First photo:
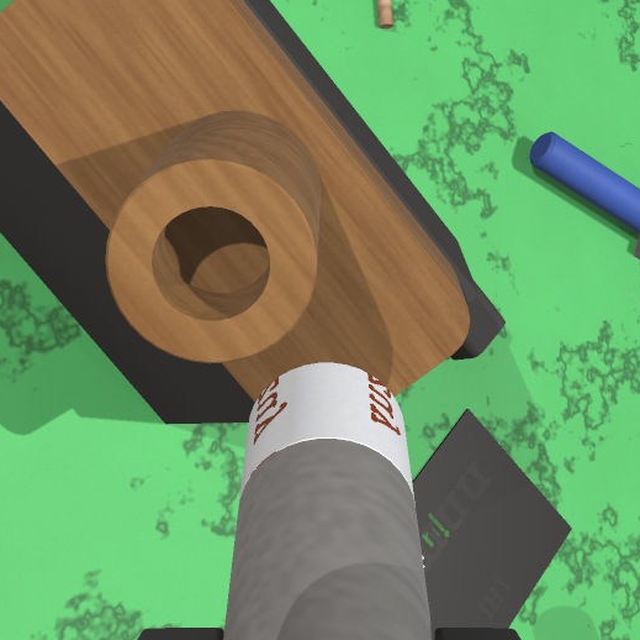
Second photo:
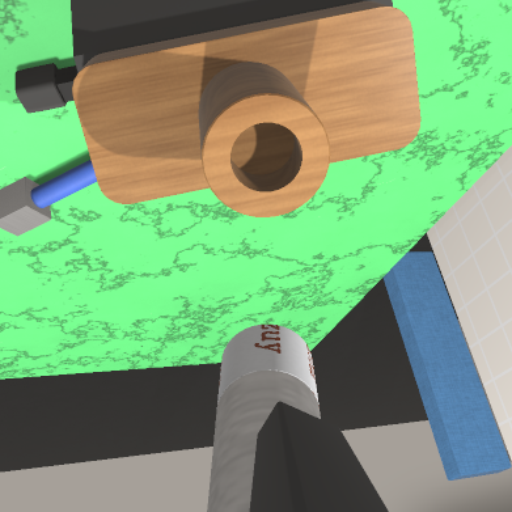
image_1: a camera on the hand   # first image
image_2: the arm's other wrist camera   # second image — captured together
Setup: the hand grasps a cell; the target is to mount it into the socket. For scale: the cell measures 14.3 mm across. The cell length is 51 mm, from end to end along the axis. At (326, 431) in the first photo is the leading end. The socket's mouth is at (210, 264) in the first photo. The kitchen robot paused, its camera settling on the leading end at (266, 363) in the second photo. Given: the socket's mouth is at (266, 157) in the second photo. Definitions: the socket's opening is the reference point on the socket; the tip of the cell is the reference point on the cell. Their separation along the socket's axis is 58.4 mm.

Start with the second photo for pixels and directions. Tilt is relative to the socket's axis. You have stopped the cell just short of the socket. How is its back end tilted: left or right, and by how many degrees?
Left, 5°
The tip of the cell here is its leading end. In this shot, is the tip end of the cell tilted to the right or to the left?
It's tilted to the right.
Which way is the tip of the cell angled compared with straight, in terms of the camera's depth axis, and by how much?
Away from the camera, 4°
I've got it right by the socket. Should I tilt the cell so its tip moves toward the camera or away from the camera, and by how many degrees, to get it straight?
Tip toward the camera, 4°
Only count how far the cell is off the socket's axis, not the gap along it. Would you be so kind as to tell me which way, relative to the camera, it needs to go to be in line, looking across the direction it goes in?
Toward the camera
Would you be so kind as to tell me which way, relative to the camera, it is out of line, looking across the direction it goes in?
Away from the camera
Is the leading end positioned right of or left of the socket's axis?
Left
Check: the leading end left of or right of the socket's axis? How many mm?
10.0 mm left
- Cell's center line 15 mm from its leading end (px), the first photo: (327, 531)
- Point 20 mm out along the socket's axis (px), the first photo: (193, 310)
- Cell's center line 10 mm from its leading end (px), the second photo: (267, 401)
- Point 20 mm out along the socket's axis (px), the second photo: (277, 186)
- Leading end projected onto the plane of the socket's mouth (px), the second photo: (239, 221)
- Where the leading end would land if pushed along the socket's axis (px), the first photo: (329, 253)
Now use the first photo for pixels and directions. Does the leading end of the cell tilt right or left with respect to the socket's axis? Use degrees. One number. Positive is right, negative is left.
-2
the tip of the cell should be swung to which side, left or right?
right
